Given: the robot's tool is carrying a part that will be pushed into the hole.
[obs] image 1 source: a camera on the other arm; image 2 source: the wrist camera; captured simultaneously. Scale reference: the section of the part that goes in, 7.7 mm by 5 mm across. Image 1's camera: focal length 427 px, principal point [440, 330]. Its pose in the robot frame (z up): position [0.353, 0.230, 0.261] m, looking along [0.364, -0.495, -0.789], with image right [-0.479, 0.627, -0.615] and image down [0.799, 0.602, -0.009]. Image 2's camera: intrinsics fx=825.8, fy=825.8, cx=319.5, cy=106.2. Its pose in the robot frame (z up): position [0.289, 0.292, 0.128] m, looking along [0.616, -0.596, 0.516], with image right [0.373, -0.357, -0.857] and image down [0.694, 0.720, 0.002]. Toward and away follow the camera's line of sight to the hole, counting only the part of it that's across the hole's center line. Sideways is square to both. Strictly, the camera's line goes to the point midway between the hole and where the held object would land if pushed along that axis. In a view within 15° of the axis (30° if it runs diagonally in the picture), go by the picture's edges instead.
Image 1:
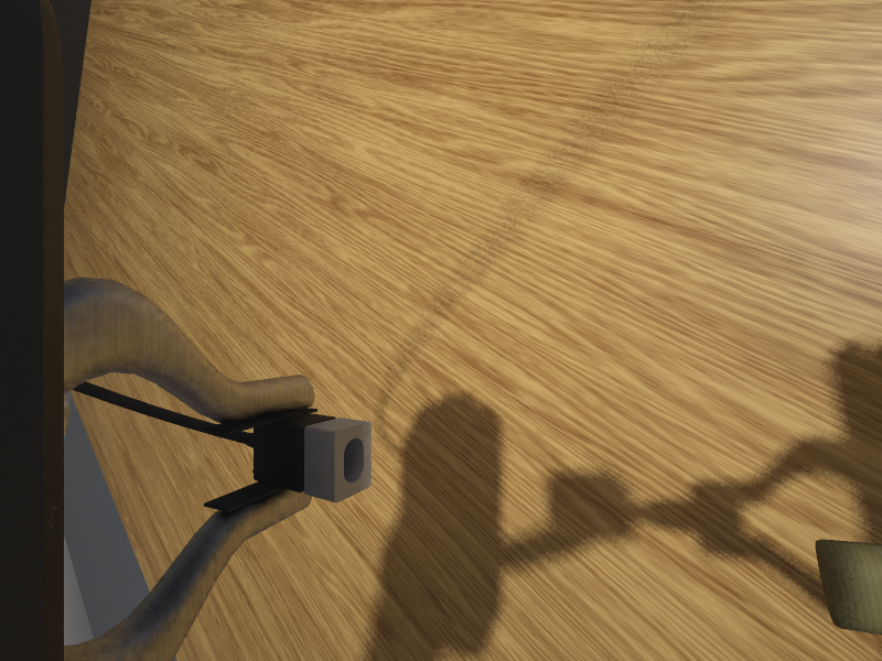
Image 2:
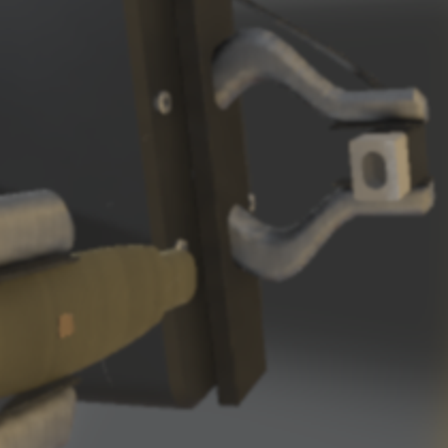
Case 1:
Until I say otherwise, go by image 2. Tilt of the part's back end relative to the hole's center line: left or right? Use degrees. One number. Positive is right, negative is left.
-1

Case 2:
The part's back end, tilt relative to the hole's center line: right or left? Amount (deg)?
1° left

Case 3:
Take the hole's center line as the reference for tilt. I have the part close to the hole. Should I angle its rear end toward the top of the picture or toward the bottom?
Bottom

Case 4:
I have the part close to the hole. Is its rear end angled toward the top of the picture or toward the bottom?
Top
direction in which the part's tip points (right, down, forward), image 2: [0.41, -0.01, 0.91]
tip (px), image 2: [180, 275]
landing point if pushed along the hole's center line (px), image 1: [330, 470]
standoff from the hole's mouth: 65.4 mm
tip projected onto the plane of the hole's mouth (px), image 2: [348, 171]
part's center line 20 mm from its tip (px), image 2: [85, 308]
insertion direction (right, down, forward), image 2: [0.39, -0.15, 0.91]

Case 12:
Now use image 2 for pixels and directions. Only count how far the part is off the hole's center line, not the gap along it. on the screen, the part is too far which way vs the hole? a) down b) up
a

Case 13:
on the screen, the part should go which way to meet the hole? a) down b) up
b
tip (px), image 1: [825, 582]
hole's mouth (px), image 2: [374, 170]
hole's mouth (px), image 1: [354, 460]
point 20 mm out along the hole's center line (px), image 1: [447, 479]

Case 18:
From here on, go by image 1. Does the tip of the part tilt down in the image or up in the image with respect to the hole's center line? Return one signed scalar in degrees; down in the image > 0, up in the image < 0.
7

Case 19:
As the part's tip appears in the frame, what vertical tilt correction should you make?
Tip tilted up
